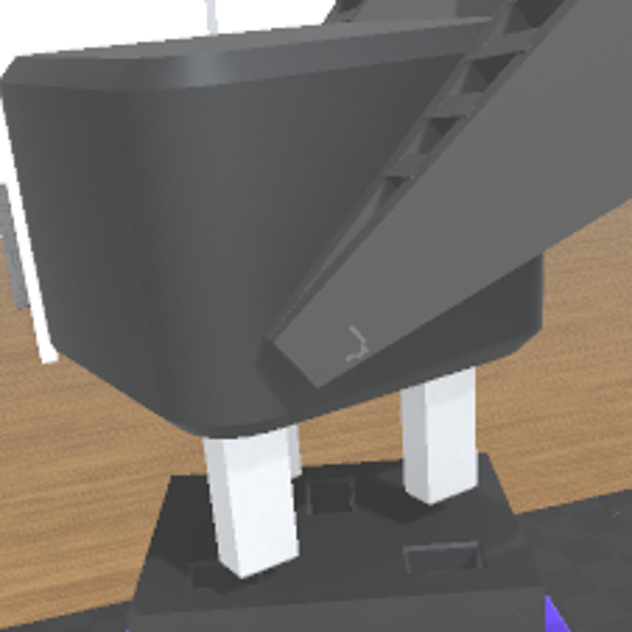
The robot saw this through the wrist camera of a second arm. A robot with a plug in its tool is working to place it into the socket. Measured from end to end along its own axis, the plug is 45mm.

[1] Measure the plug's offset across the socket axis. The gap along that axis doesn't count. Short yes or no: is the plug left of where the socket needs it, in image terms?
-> Yes
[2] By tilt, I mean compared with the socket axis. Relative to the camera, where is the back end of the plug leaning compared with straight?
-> Toward the camera
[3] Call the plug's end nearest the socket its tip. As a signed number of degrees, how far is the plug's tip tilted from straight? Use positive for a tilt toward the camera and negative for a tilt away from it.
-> -2°
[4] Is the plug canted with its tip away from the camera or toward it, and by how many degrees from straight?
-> Tip away from the camera, 2°
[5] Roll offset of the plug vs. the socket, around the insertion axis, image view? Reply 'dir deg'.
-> ccw 32
